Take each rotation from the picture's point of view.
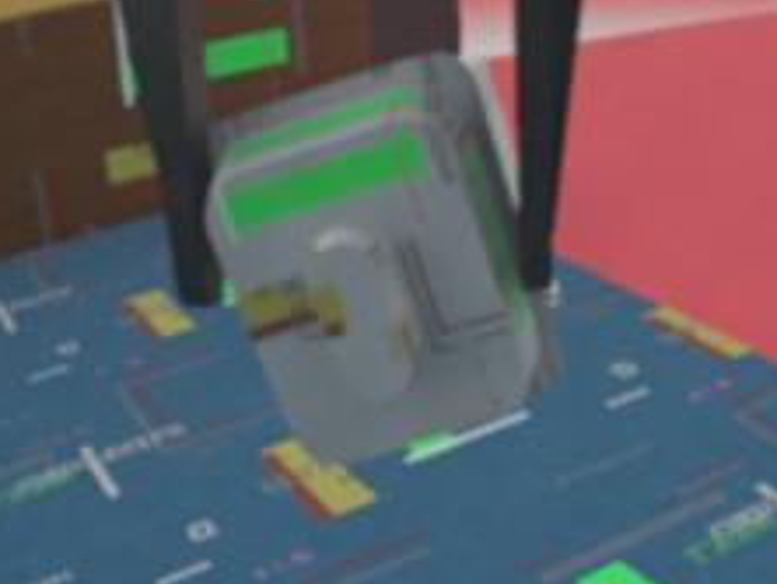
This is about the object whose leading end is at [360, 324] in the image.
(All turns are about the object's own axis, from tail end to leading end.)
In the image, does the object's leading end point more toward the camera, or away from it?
toward

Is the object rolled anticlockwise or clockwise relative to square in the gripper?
anticlockwise
